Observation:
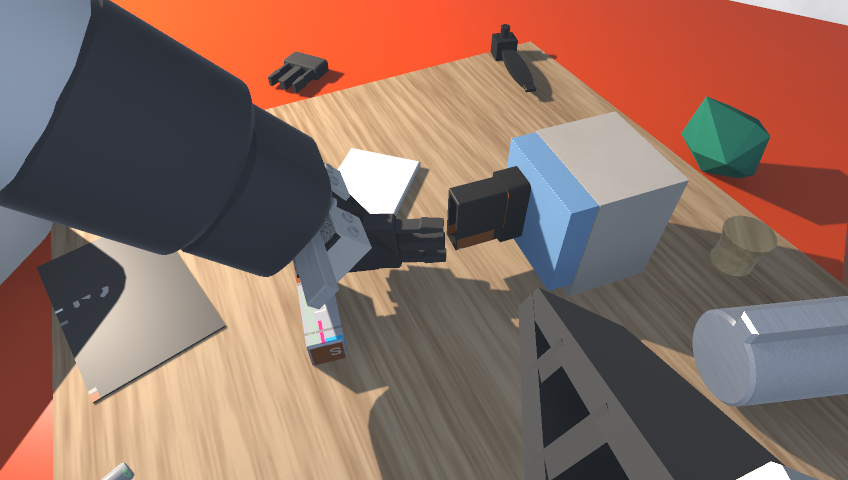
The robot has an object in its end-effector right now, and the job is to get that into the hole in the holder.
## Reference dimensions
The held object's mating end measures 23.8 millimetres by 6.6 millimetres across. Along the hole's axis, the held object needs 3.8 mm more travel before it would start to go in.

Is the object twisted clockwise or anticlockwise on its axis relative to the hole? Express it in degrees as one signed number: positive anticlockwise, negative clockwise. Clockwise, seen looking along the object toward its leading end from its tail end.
+1
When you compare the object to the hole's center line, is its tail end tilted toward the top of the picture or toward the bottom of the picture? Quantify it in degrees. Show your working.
Leading end at [444, 240]
20 mm back along its center line: [398, 241]
If it were straight, that would be at [400, 252]
The difference has a component of 11.4 px toward the top of the picture
At about 2.33 px/mm, that's 11.4 / 2.33 = 4.9 mm
Its tail end leans asin(4.9 / 20) = 14° that way, so its leading end points toward the bottom of the picture
=> 14 degrees up
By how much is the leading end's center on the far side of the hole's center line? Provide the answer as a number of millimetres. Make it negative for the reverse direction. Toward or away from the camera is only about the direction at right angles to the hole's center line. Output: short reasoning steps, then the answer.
Leading end at [444, 240], hole at [452, 220]
Gap along the axis ≈ 3.8 mm
Pushed straight in, it lands at [452, 238]
Its miss has a component of 4.0 px further from the camera
Scale that way ≈ 0.68 px/mm
Offset = 4.0 / 0.68 = 5.9 mm
=> +5.9
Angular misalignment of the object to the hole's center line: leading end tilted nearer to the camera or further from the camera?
nearer
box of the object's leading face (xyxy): [443, 217, 446, 262]
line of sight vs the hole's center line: 73 degrees
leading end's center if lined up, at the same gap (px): [443, 222]
